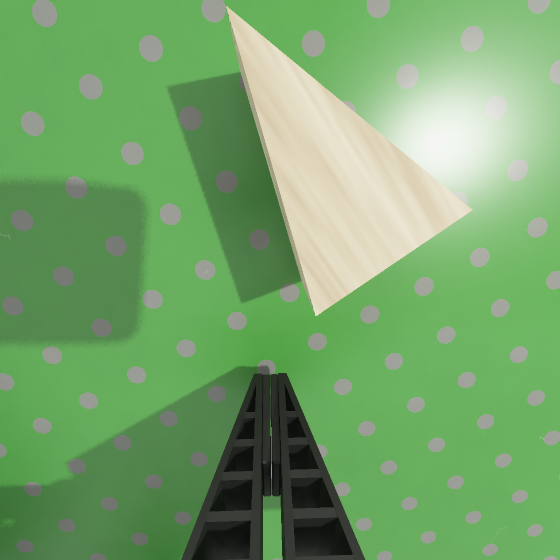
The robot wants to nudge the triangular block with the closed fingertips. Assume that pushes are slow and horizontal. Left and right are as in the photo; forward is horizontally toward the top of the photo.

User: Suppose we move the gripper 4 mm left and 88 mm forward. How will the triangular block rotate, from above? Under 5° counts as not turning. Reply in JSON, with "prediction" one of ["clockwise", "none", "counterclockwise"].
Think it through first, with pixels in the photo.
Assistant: The push goes from (270, 391) to (255, 102).
In the photo, it goes mostly up.
The center of mass is at (329, 190). Projected to the push's height, it's at (323, 191).
The push's line passes left of the center of mass.
Pushing up, left of the center of mass, turns it clockwise.
Answer: {"prediction": "clockwise"}
